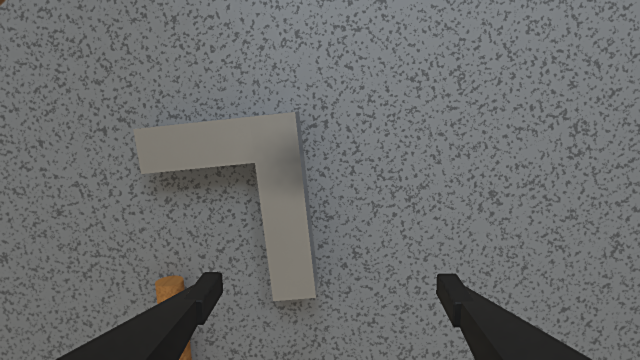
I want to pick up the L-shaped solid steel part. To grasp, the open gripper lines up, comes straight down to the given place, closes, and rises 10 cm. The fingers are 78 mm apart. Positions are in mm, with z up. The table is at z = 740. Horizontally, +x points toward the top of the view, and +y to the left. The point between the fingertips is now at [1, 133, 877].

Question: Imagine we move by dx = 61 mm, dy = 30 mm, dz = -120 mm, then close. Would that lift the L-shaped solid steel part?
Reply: No.

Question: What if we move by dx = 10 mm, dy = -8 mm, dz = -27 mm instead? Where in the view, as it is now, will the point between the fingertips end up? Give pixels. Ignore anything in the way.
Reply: [349, 234]

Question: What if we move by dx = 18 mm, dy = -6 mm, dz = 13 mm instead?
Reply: [346, 247]
